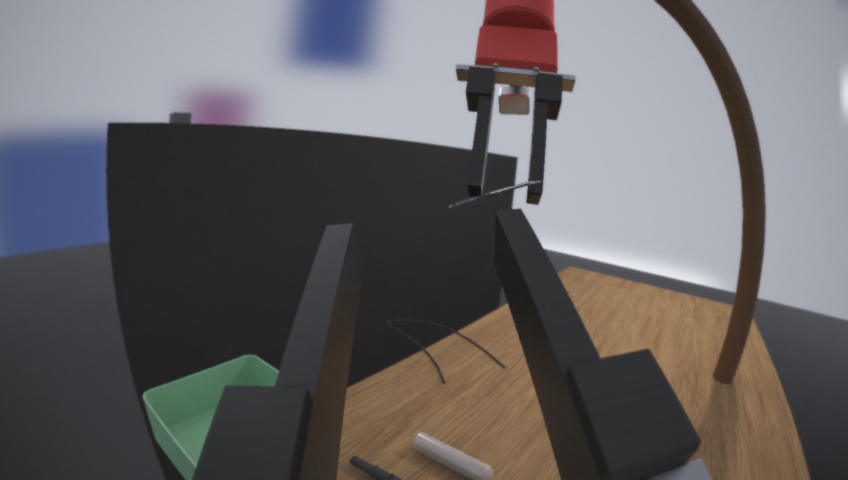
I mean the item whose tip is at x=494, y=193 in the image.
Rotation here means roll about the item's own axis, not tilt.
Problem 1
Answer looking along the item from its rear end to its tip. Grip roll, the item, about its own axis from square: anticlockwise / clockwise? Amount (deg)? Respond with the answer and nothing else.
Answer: clockwise, 22°
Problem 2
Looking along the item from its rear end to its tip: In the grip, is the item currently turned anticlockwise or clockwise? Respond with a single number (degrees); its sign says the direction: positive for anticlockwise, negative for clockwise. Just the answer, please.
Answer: -22
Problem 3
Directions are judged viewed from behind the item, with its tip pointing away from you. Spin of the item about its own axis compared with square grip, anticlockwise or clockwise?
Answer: clockwise
